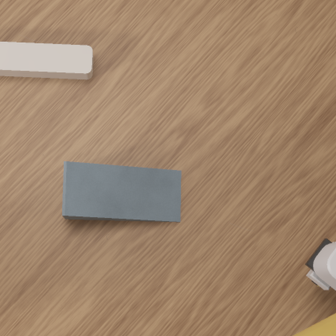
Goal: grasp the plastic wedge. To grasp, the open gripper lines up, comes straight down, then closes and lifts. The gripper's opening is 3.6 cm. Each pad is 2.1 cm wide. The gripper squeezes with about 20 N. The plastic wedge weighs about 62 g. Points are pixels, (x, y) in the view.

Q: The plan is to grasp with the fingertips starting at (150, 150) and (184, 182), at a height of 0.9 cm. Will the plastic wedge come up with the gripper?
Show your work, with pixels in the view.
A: Way in: clear.
The fingers overlap it by 0.3 cm from their tips.
They meet a corner or a slope.
That's too steep for friction to hold.
Answer: No.
